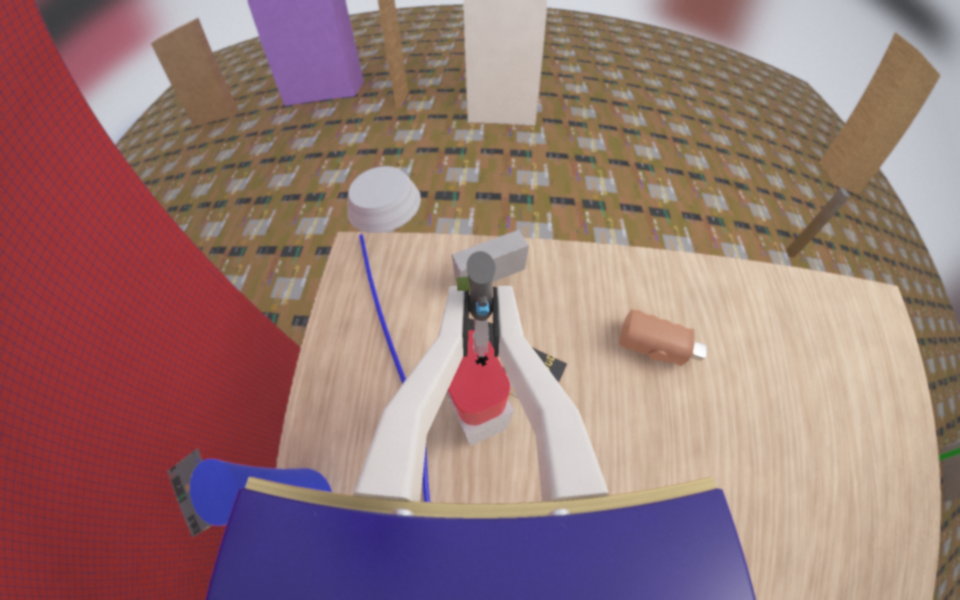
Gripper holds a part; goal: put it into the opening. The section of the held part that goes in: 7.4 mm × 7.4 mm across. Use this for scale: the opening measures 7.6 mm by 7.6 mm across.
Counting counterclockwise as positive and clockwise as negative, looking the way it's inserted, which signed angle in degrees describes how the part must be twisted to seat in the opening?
20°
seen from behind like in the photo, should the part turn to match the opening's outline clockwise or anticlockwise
anticlockwise
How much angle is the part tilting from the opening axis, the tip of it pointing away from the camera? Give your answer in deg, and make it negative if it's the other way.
-2
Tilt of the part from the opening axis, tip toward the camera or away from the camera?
Toward
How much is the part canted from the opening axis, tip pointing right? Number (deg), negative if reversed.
-1
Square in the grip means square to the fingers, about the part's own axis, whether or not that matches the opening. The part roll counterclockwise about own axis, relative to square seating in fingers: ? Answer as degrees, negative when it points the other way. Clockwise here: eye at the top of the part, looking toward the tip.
+5
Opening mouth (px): [481, 360]
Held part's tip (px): [480, 350]
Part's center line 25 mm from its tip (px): [480, 330]
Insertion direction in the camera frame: [0.01, 0.48, 0.87]
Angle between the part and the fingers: 67°
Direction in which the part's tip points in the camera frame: [0.00, 0.51, 0.86]
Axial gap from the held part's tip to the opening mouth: 17.2 mm
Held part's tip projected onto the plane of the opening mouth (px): [481, 360]
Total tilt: 2°
